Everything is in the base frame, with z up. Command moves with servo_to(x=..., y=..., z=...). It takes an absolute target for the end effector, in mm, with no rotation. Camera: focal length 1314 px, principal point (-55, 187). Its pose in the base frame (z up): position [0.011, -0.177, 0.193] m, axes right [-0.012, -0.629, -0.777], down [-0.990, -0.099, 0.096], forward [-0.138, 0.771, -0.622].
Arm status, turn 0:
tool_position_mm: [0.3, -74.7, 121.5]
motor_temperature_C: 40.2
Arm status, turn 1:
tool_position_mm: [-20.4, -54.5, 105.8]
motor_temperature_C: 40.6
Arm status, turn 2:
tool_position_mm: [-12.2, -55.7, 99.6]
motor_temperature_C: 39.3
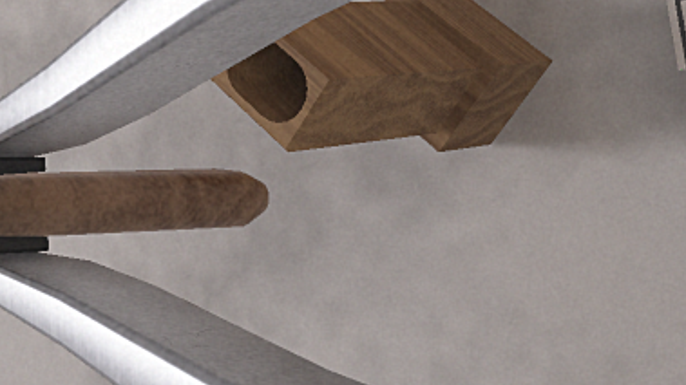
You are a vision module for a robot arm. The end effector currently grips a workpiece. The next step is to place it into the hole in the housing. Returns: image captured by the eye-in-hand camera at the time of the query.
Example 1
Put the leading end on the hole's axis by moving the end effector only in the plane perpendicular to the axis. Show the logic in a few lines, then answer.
Now at [-12.2, -55.7, 99.6]
Move by [15.7, -0.1, 0.0]
x: -12.2 + 15.7 = 3.5
y: -55.7 - 0.1 = -55.8
z: 99.6 + 0.0 = 99.6
Final answer: servo_to(x=3.5, y=-55.8, z=99.6)

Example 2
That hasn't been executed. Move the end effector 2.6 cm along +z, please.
servo_to(x=-12.2, y=-55.7, z=125.6)
